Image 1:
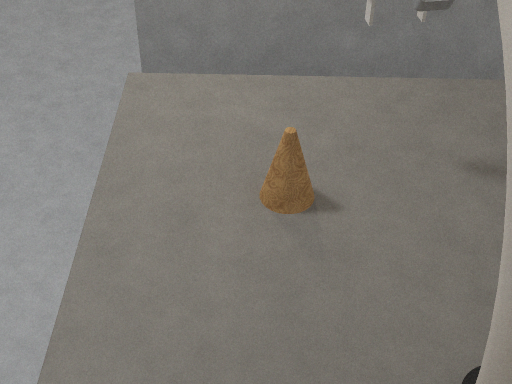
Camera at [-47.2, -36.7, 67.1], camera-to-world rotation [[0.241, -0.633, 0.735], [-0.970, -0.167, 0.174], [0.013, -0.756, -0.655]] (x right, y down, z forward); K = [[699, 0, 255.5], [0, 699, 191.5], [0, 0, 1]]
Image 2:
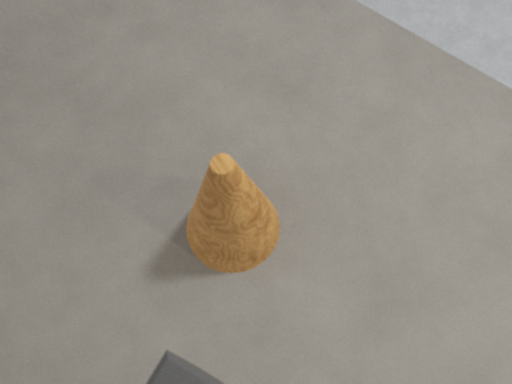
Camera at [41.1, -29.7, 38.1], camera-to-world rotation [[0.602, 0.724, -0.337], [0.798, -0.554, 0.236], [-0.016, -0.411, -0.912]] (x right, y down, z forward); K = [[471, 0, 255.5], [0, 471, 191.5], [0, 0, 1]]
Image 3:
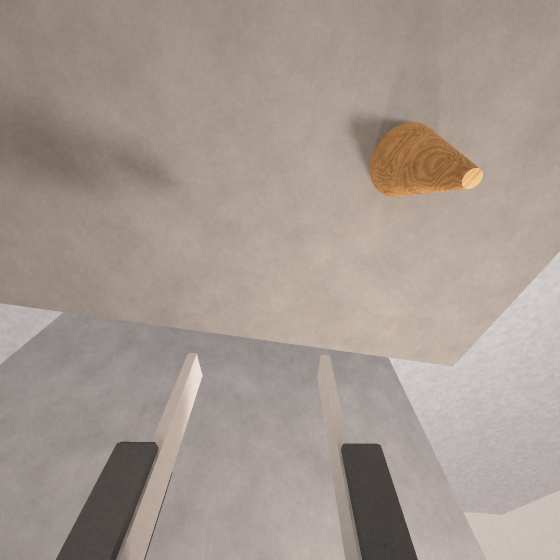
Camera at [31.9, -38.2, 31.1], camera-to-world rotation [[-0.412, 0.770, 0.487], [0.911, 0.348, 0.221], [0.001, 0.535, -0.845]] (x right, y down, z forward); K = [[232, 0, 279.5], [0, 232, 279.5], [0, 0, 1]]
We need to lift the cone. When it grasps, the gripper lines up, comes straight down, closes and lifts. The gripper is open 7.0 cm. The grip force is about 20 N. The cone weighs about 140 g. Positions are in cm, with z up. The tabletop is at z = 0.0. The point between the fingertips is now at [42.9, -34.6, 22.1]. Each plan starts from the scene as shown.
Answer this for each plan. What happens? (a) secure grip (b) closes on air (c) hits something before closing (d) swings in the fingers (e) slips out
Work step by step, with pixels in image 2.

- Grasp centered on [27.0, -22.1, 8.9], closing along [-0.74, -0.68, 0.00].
Open fingertips: [180, 149] and [277, 164]
Their height above the table: 8.9 cm
Way in: clear.
The fingers overlap it by 1.9 cm from their tips.
They meet a corner or a slope.
That's too steep for friction to hold.
Answer: e

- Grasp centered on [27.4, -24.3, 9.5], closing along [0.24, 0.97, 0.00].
Open fingertips: [156, 193] and [252, 156]
Their height above the table: 9.5 cm
Way in: clear.
The fingers overlap it by 2.3 cm from their tips.
Width at the pads: 2.6 cm
Once gripped, the pads press on it about 15° from head-on.
Weight: about 140 g
Center of mass: [230, 211], 0.6 cm horizontally from the middle of where it's gripped
The pads can hold that.
Answer: a

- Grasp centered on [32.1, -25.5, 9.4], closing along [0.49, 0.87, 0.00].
Open fingertips: [177, 244] and [285, 229]
Their height above the table: 9.4 cm
Way in: clear.
Between the pads: nothing. They close 1.8 cm to the side of it.
Answer: b

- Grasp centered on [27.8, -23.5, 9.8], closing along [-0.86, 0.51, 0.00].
Open fingertips: [213, 126] and [222, 219]
Their height above the table: 9.8 cm
Way in: clear.
The fingers overlap it by 1.9 cm from their tips.
Width at the pads: 2.4 cm
Once gripped, the pads press on it about 15° from head-on.
Weight: about 140 g
Center of mass: [230, 211], 0.3 cm horizontally from the middle of where it's gripped
The pads can hold that.
Answer: a

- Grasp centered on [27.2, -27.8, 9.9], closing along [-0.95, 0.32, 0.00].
Open fingertips: [146, 154] and [171, 247]
Their height above the table: 9.9 cm
Way in: clear.
Between the pads: nothing. They close 2.4 cm to the side of it.
Answer: b
